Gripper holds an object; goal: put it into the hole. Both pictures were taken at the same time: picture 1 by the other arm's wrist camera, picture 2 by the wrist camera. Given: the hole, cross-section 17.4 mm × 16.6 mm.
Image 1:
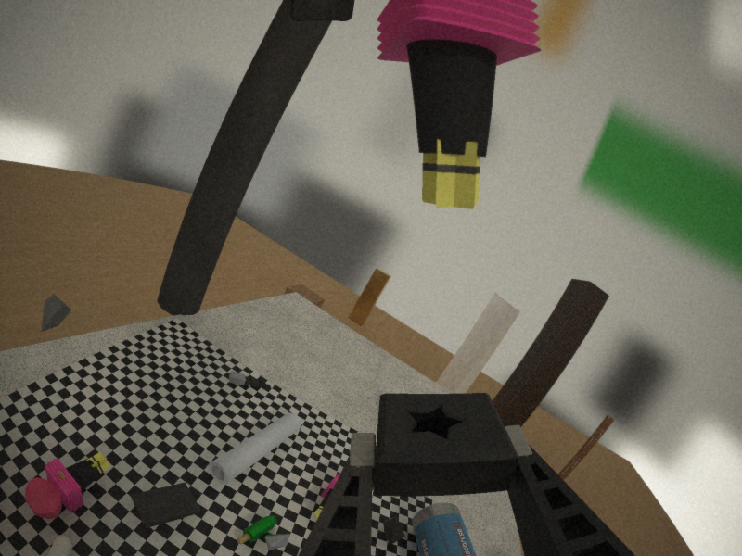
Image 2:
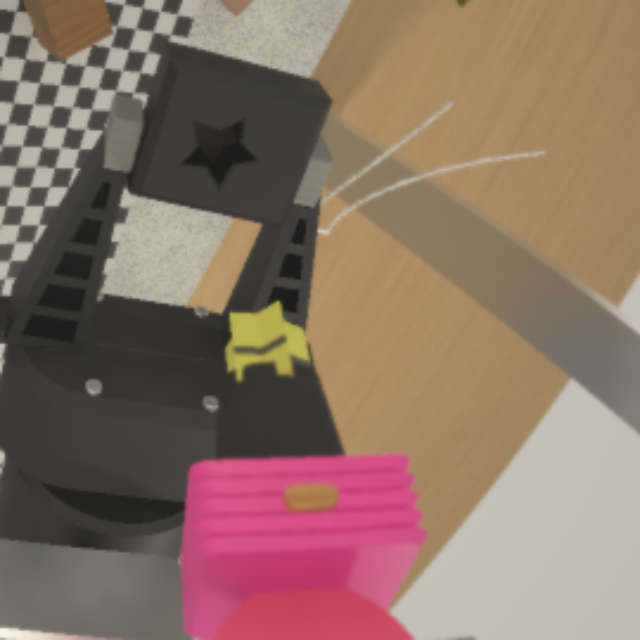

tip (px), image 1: [451, 204]
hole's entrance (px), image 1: [434, 420]
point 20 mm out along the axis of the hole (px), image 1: [440, 362]
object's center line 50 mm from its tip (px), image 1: [451, 5]
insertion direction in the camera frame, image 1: [-0.01, 0.97, 0.23]
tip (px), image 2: [261, 328]
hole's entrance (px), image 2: [219, 151]
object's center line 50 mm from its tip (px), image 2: [298, 595]
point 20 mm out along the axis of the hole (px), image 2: [233, 191]
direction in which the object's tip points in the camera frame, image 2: [0.01, -0.67, 0.74]
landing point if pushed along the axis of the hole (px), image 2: [212, 169]
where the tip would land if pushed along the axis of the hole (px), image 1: [435, 429]
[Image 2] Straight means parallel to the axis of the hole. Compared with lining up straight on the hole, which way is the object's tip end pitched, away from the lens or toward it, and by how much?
Toward the lens, 8°
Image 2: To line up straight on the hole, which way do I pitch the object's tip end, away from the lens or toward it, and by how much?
Away from the lens, 8°
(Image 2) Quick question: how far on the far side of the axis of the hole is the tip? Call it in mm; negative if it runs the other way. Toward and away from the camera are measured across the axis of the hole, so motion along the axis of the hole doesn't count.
4
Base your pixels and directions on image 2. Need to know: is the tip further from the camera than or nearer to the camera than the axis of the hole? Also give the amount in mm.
further, 4 mm
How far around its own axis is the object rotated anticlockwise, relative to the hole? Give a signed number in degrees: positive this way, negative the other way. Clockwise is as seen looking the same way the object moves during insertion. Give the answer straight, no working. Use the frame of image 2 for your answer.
16
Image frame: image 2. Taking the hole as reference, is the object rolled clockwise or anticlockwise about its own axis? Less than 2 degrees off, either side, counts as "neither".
anticlockwise
